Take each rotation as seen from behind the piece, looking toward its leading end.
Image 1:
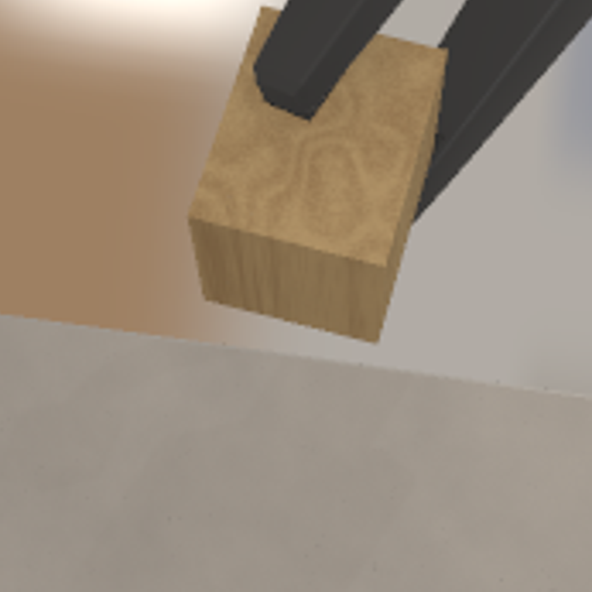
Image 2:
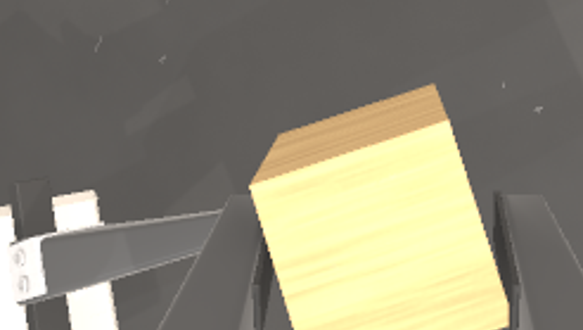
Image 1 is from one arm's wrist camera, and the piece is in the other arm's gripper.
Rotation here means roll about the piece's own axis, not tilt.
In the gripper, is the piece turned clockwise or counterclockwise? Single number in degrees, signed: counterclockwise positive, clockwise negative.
18.0
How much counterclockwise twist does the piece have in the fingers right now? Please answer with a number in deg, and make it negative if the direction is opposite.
18.0
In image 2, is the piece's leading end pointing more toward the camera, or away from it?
away
